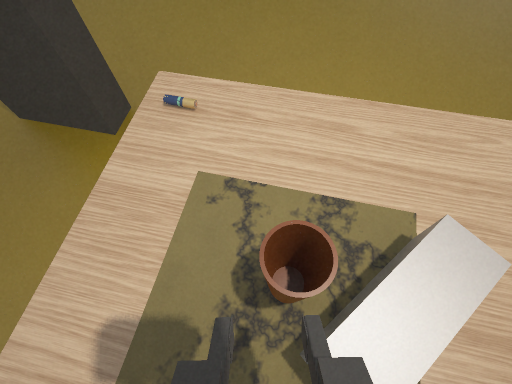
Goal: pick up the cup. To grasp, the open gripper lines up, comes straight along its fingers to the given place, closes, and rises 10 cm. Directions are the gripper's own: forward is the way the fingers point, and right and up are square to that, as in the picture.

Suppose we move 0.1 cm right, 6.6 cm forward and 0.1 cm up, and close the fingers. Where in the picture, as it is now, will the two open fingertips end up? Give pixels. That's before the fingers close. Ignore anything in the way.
[240, 261] and [289, 260]

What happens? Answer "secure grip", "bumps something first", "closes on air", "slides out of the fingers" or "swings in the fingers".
secure grip

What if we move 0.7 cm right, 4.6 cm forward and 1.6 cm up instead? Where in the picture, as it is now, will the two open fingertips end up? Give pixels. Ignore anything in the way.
[248, 257] and [302, 256]

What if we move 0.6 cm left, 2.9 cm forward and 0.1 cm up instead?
[228, 291] and [285, 290]
